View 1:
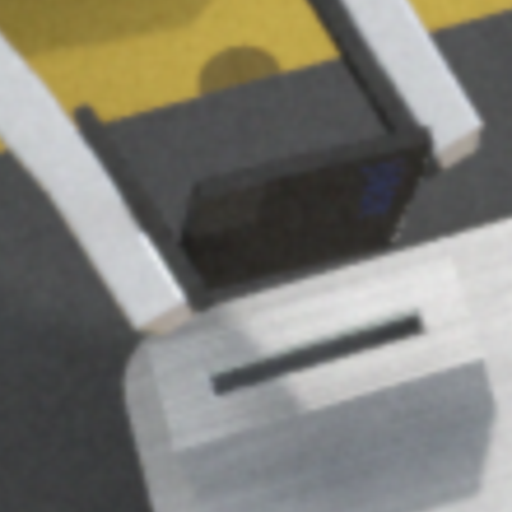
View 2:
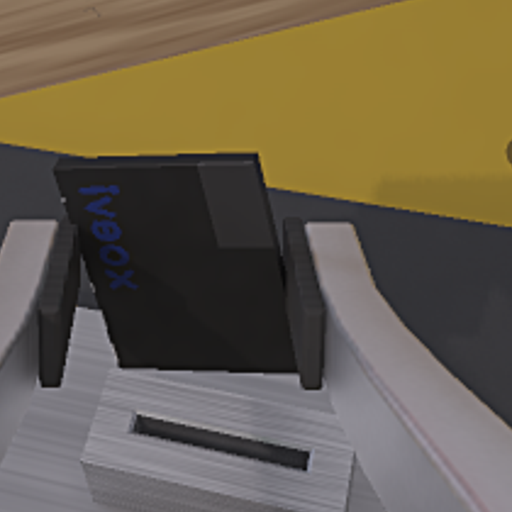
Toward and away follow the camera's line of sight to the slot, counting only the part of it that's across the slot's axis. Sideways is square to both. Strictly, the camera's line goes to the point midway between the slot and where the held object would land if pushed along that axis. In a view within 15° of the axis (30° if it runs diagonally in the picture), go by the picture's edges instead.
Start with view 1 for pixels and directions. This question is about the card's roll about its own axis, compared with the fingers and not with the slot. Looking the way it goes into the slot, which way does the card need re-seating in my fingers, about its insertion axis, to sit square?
Counterclockwise
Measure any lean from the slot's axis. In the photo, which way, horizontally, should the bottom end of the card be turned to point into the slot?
Right
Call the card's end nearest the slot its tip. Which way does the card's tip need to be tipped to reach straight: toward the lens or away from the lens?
Toward the lens, by 15°.
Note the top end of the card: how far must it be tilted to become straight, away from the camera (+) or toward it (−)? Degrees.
15°
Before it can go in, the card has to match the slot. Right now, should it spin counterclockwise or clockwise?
clockwise
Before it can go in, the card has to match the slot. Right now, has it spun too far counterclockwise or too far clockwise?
counterclockwise
